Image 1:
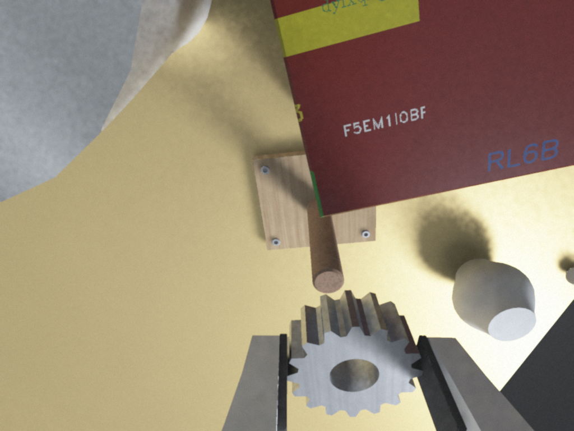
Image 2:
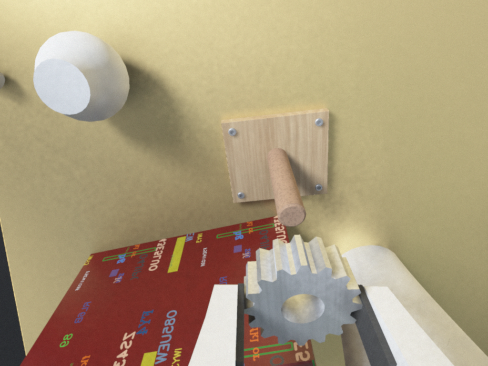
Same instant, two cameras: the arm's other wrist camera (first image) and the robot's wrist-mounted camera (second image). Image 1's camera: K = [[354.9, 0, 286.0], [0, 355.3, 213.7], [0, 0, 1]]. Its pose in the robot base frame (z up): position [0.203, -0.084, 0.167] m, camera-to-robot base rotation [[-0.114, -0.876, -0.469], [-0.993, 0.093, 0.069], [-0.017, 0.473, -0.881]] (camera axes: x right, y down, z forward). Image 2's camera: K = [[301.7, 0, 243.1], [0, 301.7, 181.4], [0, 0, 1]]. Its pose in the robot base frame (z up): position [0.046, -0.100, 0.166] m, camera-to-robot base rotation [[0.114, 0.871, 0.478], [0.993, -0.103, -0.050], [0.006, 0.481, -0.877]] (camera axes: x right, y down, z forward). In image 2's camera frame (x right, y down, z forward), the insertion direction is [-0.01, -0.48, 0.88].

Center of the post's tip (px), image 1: (328, 282)
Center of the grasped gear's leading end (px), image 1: (346, 336)
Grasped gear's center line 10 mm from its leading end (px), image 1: (352, 366)
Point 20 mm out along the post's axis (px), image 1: (334, 323)
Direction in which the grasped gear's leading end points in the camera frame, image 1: [0.01, -0.48, 0.88]
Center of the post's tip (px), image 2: (292, 216)
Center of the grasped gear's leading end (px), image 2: (296, 276)
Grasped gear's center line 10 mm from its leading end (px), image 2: (301, 301)
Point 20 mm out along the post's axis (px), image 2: (300, 250)
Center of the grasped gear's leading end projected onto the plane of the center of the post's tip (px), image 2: (285, 224)
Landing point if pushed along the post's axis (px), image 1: (336, 274)
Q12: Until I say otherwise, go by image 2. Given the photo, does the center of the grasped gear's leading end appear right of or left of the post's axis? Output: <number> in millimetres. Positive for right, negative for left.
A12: -3.4
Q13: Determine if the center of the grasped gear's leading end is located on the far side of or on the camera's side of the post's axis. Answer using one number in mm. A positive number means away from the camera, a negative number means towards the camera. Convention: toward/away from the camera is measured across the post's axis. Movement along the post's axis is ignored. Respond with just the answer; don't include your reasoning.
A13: 2.9
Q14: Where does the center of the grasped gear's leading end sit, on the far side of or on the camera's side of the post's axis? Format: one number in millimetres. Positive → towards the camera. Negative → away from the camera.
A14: -2.9
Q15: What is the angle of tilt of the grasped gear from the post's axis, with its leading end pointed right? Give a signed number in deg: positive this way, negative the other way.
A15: 1
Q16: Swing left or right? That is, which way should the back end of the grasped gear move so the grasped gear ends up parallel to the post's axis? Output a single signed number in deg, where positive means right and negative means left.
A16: 1
